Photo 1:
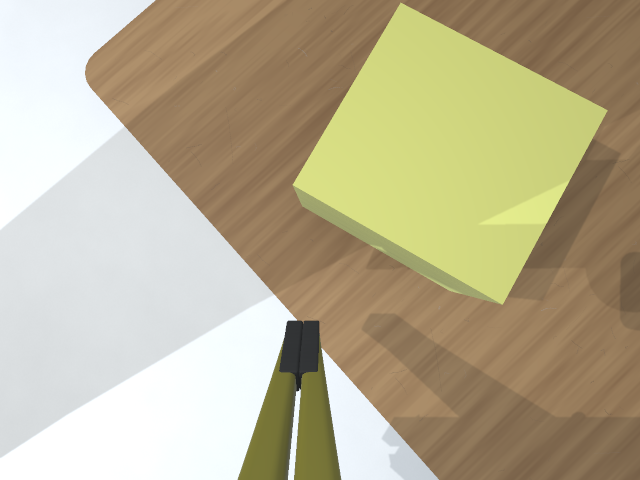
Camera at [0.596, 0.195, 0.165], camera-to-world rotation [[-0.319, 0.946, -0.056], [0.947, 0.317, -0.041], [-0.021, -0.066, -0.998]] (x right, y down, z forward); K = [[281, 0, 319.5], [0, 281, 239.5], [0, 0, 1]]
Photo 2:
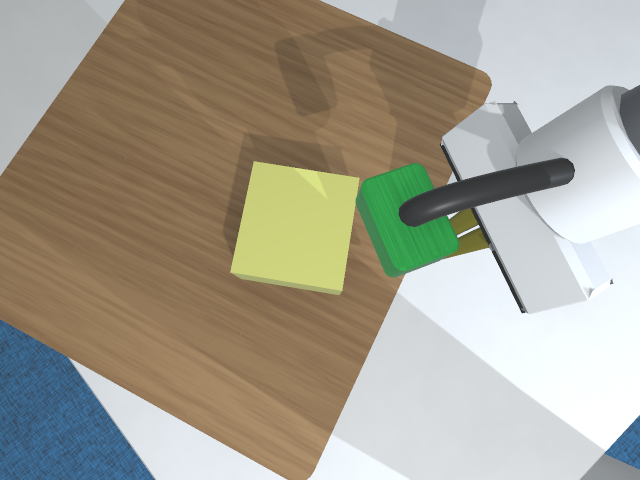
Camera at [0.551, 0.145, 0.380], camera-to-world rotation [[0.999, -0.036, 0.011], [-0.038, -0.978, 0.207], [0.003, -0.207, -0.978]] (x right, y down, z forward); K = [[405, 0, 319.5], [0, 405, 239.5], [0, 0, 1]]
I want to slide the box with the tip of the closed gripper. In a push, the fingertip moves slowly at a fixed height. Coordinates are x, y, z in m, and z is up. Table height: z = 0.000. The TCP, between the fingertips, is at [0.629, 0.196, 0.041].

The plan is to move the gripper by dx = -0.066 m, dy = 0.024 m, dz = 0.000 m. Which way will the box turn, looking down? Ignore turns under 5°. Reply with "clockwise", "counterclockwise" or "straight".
straight
